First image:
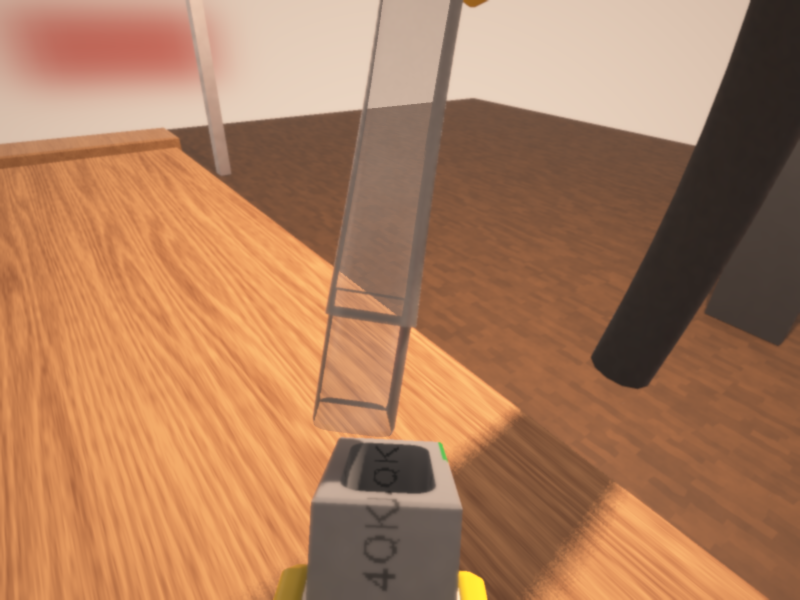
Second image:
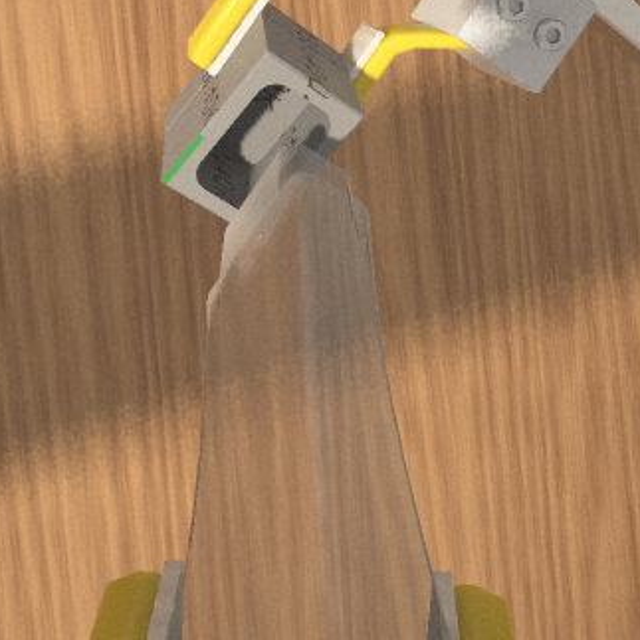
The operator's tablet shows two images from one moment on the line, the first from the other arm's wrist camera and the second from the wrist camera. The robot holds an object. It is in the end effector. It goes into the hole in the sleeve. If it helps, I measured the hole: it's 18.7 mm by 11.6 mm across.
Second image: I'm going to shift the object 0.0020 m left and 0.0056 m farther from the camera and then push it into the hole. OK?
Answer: No. That move goes the wrong way. Swing the object's back end 3° right and 5° farther from the camera, pivoting on its tip. Roll it 5° clockwise, as seen from its back end. Move the object 0.0020 m left and 0.0056 m closer to the camera. Then slide it straight in.
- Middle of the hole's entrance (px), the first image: (389, 464)
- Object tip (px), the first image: (353, 415)
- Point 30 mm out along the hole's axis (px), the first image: (401, 241)
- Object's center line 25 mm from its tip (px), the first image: (381, 237)
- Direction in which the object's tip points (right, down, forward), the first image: [-0.16, 0.99, 0.04]
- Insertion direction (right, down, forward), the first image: [-0.06, 1.00, 0.02]
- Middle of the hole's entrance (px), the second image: (263, 150)
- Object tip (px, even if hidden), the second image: (286, 205)
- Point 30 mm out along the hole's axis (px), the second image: (279, 280)
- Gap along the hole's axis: 0.0058 m
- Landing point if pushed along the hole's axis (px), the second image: (283, 184)
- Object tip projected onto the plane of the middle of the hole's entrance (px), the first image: (350, 456)
